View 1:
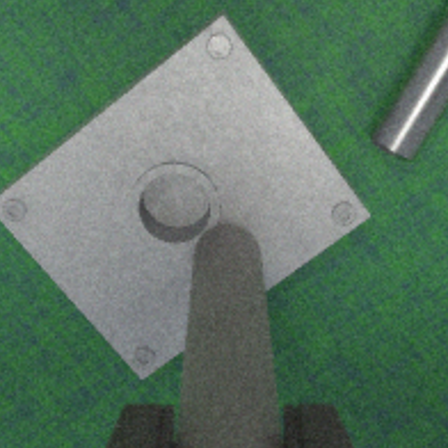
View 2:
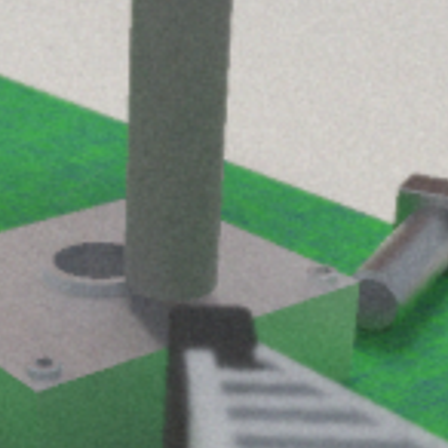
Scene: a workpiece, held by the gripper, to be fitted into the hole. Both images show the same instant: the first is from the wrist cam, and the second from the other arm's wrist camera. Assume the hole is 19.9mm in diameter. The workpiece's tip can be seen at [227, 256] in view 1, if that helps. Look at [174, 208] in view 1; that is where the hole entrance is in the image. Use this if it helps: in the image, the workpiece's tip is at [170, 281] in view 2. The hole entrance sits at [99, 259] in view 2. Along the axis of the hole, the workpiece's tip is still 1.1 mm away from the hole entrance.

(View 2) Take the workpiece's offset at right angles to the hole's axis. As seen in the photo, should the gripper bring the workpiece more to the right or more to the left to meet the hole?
It should bring it more to the left.

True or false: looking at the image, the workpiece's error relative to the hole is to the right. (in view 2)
True

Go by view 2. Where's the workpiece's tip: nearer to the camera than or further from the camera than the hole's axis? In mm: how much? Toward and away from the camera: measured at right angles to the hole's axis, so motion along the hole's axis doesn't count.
13.1 mm nearer
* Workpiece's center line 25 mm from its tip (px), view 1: [227, 287]
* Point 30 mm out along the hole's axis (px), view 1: [168, 241]
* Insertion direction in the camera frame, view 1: [0.00, -0.38, 0.93]
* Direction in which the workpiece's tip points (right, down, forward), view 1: [0.00, -0.38, 0.93]
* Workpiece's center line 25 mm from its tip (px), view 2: [175, 164]
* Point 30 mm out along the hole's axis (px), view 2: [101, 124]
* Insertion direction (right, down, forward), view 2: [0.02, 0.90, 0.44]
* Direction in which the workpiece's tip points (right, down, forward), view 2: [0.02, 0.90, 0.44]
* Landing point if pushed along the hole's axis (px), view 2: [170, 286]
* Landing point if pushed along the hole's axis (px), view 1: [227, 255]

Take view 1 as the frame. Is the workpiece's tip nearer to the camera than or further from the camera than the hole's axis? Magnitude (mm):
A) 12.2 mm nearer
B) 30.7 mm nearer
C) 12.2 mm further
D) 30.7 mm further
C

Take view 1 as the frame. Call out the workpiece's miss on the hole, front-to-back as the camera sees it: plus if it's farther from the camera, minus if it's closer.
+12.2 mm
